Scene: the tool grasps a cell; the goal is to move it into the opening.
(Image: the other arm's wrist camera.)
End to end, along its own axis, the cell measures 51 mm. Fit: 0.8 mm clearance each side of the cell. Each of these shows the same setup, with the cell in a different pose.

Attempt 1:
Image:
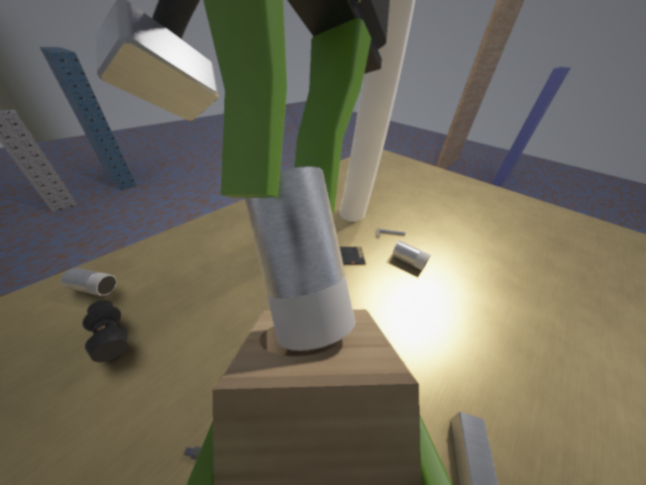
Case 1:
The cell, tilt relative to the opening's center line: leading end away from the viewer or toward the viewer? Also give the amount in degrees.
Away, 1 deg

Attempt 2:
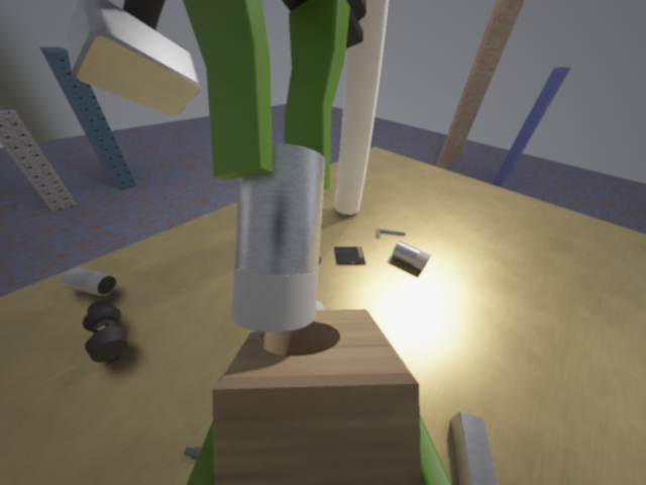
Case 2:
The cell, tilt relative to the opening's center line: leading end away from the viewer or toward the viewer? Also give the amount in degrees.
Away, 2 deg

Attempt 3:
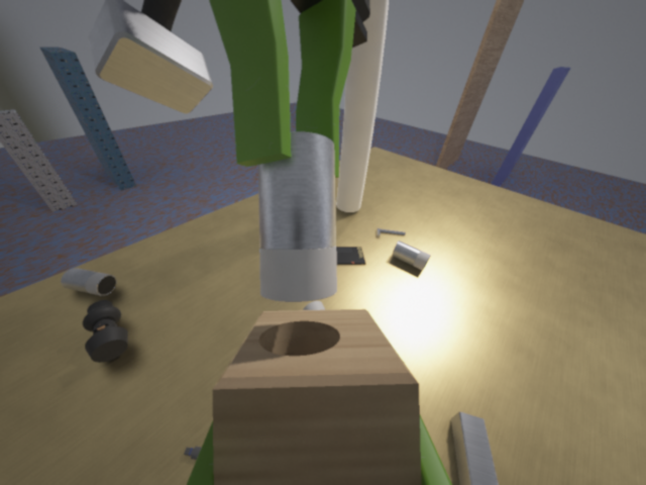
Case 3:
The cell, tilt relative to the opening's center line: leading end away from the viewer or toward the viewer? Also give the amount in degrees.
0 deg

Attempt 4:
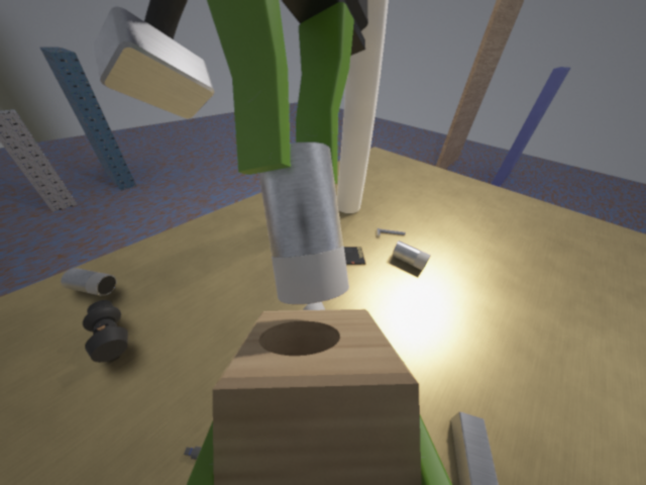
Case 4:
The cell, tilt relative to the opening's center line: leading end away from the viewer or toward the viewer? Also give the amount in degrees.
Away, 2 deg

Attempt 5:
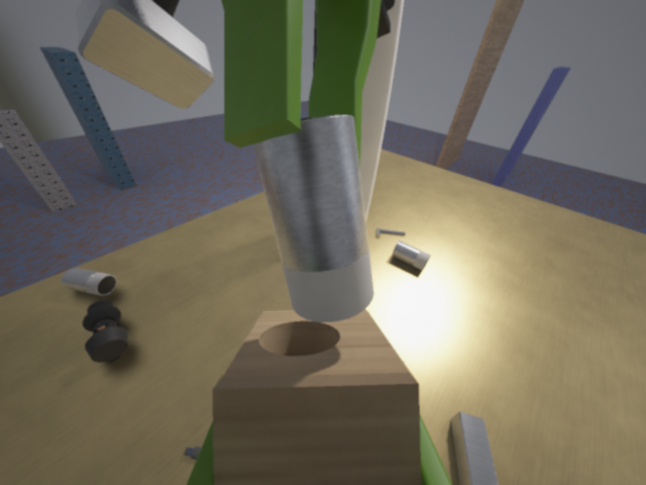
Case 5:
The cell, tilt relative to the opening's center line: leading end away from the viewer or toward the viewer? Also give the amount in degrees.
Away, 18 deg

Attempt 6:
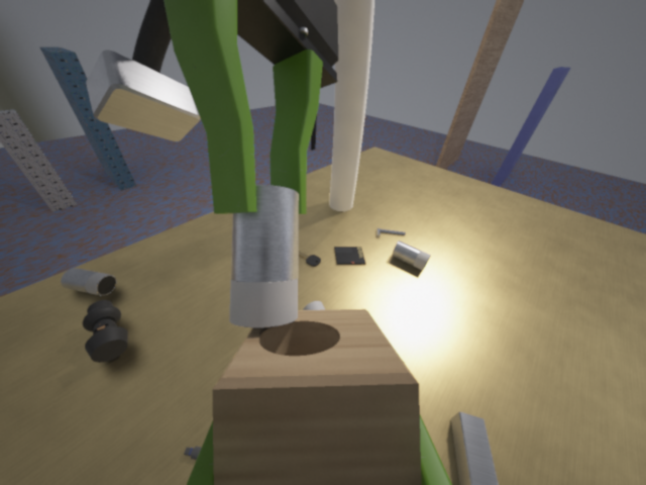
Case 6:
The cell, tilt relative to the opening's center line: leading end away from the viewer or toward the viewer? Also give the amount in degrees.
Toward, 5 deg

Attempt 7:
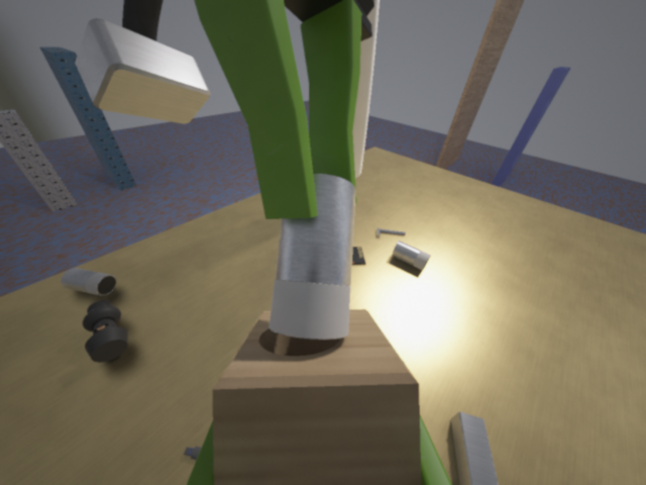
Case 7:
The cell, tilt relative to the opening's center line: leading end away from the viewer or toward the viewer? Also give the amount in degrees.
Toward, 12 deg

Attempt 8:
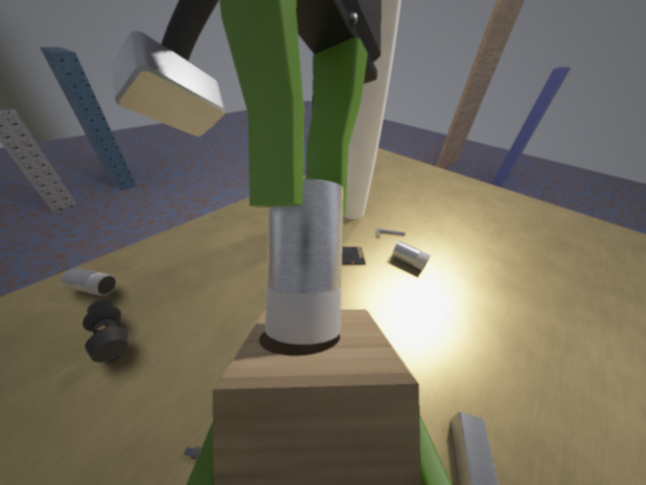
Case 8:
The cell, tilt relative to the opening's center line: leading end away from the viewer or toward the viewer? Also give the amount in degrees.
Toward, 1 deg
